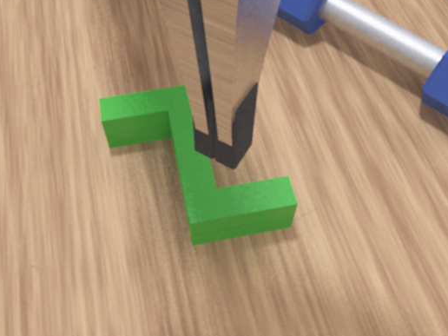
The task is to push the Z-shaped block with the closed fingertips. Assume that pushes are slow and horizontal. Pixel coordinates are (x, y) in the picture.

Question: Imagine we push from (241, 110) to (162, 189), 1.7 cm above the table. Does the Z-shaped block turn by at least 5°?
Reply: Yes
